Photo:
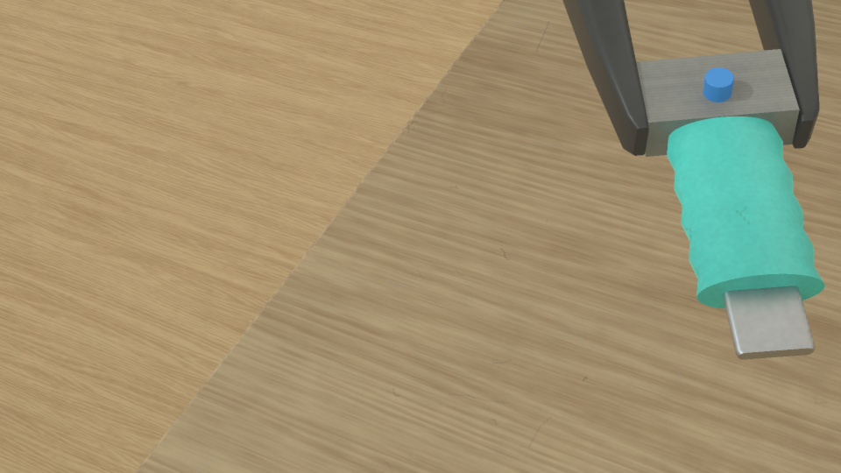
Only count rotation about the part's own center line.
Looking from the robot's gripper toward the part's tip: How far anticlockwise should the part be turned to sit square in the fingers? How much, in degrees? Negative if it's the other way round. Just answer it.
3.5

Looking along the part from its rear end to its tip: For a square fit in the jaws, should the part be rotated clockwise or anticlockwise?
anticlockwise
